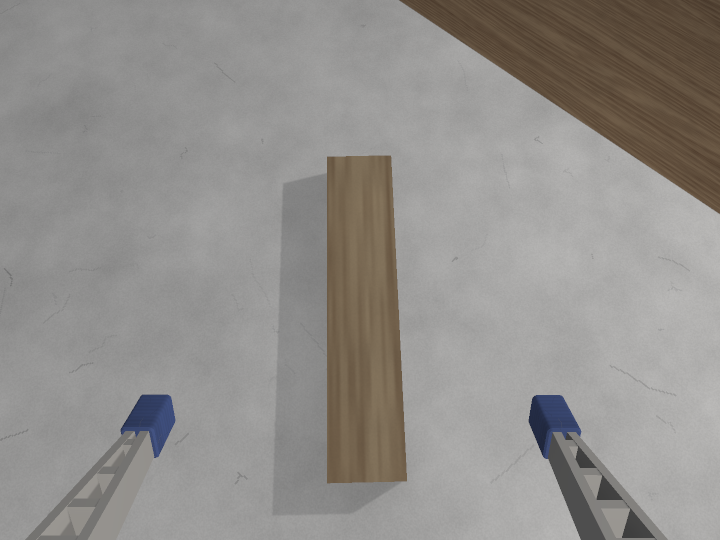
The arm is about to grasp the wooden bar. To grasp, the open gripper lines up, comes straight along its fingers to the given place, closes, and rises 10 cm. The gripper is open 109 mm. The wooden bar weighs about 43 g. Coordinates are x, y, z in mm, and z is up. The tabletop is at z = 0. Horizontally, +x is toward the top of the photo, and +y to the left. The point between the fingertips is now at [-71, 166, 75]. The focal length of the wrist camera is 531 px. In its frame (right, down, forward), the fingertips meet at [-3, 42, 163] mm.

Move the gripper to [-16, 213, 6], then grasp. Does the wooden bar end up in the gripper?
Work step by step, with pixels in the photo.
Open fingertips: [136, 302] and [371, 302]
Their height above the table: 6 mm
Way in: a finger hits the wooden bar at [375, 332].
Answer: No

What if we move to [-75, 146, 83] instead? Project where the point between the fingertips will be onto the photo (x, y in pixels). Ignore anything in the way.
[420, 418]

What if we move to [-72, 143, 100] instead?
[436, 401]

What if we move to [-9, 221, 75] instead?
[194, 224]

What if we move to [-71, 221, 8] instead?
[224, 424]
